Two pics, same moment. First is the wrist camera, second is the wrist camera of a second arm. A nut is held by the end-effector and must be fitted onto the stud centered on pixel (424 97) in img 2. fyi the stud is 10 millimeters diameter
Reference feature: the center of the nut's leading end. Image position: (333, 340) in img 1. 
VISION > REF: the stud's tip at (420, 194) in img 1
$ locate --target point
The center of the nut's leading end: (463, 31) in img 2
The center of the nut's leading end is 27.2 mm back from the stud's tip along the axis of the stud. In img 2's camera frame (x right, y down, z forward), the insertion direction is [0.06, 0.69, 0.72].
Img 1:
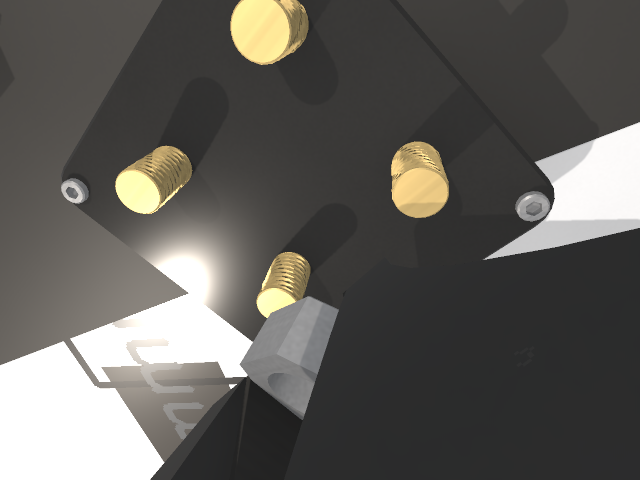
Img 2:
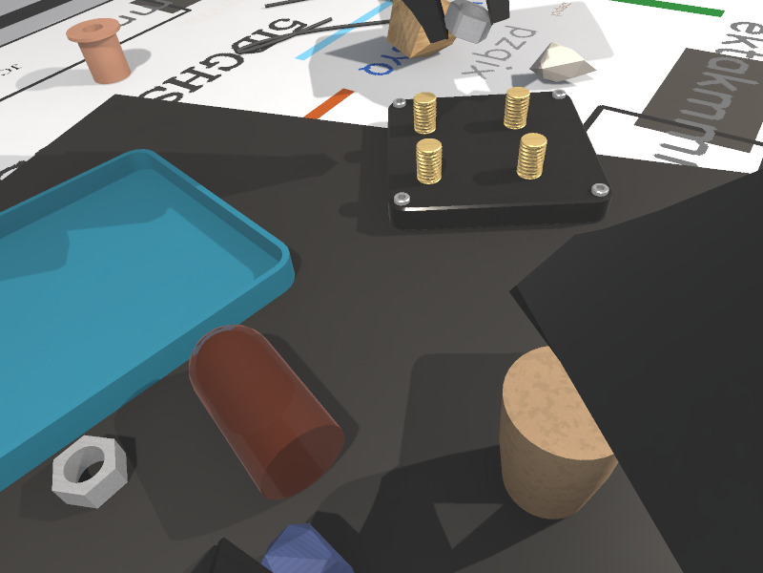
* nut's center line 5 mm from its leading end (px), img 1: (318, 373)
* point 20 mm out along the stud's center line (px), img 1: (430, 256)
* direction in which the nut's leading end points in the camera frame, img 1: [0.41, -0.66, 0.63]
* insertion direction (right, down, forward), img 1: [0.16, -0.50, 0.85]
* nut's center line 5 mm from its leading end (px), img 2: (469, 19)
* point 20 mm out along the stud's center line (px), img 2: (424, 50)
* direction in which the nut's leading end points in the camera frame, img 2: [-0.30, 0.65, 0.70]
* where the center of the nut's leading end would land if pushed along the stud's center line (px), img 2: (461, 97)
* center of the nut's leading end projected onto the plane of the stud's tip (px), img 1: (350, 237)
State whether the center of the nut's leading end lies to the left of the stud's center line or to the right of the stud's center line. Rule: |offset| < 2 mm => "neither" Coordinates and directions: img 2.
right
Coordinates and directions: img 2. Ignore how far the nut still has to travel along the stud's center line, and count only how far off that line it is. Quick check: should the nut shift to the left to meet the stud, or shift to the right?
It should shift to the left.
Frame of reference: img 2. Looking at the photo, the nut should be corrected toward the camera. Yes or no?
No
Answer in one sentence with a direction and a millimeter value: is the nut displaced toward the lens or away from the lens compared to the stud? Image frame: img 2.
It is displaced 1 mm toward the lens.
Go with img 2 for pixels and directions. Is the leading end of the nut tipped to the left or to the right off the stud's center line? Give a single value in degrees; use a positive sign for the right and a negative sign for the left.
-21
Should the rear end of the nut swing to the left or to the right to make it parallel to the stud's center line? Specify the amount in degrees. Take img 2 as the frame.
left, 21 degrees
